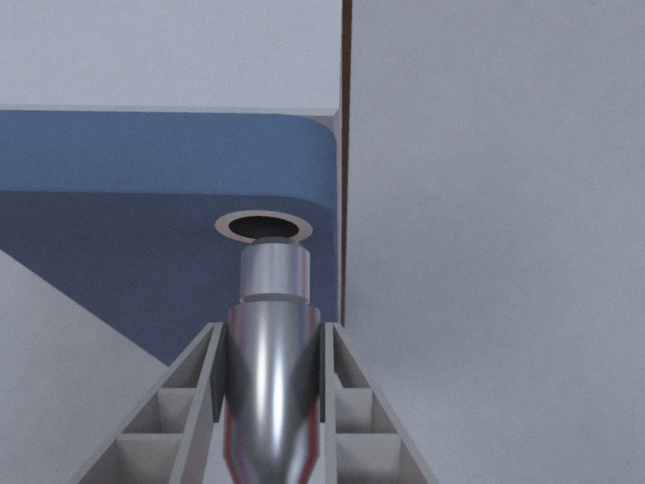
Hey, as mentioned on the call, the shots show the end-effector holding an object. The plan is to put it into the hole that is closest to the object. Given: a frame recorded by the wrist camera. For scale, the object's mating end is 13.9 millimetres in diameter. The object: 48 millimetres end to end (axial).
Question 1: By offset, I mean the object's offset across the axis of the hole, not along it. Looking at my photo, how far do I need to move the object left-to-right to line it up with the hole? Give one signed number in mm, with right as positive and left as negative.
-2.6 mm

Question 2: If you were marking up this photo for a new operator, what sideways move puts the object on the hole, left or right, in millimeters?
Left, 2.6 mm

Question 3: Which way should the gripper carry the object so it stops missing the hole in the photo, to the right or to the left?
It should carry it to the left.

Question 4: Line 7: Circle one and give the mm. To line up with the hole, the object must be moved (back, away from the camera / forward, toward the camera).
Forward, toward the camera, 1.4 mm

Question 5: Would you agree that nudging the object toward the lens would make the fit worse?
No

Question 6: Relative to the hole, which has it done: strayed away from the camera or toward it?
away

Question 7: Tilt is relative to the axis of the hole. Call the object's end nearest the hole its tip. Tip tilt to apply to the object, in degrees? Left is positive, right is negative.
-1.8°

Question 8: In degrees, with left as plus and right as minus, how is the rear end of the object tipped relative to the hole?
-1.8°

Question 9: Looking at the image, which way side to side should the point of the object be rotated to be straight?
Right
